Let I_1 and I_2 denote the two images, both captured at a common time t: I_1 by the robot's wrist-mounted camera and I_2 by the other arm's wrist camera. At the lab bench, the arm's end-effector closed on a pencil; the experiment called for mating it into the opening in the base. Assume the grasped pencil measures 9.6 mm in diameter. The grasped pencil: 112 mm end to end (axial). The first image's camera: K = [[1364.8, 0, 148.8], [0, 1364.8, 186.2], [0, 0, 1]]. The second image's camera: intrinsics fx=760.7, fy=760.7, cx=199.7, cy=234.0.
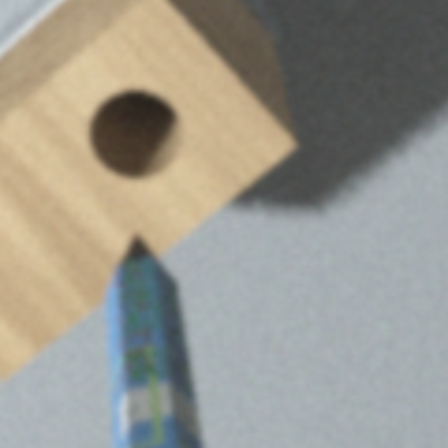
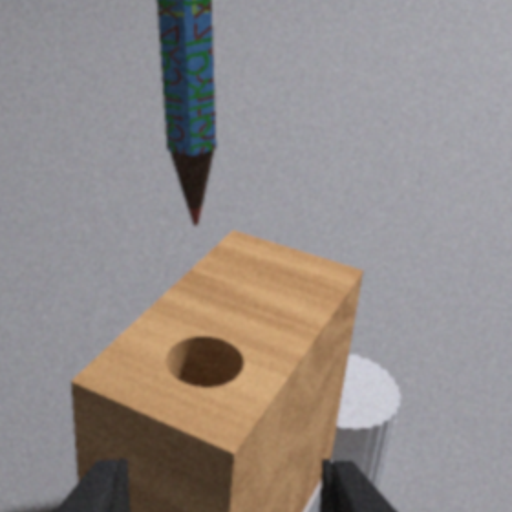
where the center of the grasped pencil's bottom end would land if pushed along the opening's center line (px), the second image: (191, 343)
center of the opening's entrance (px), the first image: (135, 134)
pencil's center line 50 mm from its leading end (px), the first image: (156, 430)
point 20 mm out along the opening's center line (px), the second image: (209, 275)
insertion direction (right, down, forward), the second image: [-0.03, 0.86, 0.51]
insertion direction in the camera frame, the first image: [0.02, -0.37, 0.93]
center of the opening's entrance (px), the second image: (204, 360)
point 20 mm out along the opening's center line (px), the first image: (131, 180)
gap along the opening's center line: 0.0275 m
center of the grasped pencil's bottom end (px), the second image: (195, 224)
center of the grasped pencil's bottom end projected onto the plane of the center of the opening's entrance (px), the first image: (141, 168)
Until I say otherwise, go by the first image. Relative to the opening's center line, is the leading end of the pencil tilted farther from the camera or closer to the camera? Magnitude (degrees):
closer, 1 deg
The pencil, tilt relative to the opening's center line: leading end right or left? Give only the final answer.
left
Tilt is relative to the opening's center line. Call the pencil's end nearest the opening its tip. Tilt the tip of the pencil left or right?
Right
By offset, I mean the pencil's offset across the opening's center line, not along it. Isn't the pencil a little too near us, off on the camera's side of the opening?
No
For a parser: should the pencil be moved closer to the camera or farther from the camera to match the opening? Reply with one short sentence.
It should be moved closer to the camera.
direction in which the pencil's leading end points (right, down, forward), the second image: [0.04, 0.86, 0.52]
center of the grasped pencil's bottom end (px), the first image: (136, 236)
